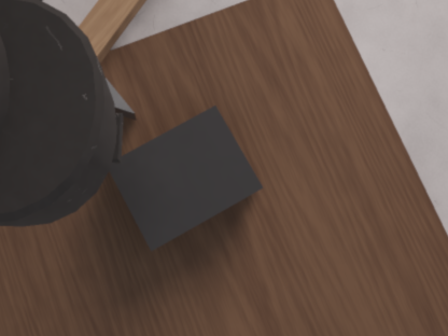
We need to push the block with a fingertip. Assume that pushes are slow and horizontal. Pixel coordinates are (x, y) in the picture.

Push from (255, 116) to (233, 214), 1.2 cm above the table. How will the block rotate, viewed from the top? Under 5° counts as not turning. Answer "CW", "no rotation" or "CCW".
CW
